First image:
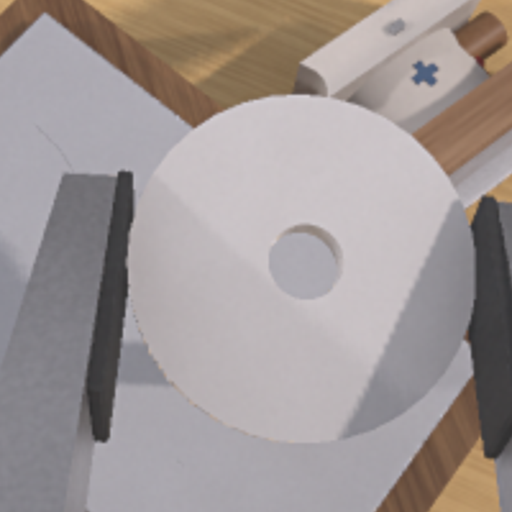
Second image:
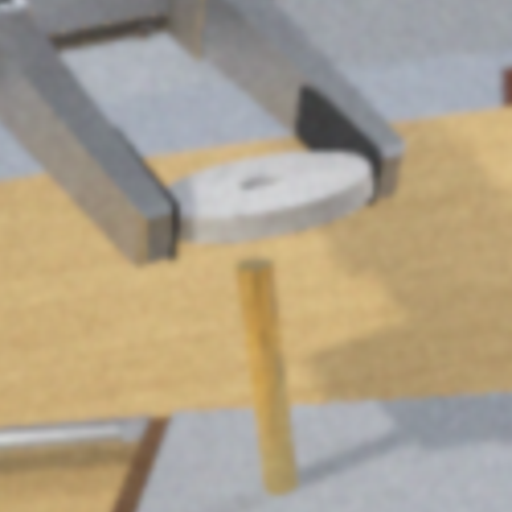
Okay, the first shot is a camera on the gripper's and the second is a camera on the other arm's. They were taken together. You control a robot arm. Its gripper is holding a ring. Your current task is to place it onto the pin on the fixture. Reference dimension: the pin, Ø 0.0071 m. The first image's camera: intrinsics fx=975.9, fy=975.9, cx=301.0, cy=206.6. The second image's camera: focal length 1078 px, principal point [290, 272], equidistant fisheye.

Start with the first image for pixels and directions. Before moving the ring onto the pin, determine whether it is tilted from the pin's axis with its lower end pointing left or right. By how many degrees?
2 degrees left
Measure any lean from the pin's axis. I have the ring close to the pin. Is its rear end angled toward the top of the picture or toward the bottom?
Bottom
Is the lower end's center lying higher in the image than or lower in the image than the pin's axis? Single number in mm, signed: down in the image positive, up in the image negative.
-5.0
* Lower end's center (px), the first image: [300, 268]
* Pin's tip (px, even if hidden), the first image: [294, 327]
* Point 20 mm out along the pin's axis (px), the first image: [312, 298]
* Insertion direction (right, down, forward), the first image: [-0.10, 0.27, 0.96]
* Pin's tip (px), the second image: [254, 264]
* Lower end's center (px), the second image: [264, 207]
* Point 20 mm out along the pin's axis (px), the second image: [242, 159]
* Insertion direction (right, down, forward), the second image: [0.10, 0.94, 0.34]
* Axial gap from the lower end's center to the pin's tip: 11.8 mm
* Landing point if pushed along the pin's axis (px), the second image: [271, 269]
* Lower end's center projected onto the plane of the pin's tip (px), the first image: [290, 288]
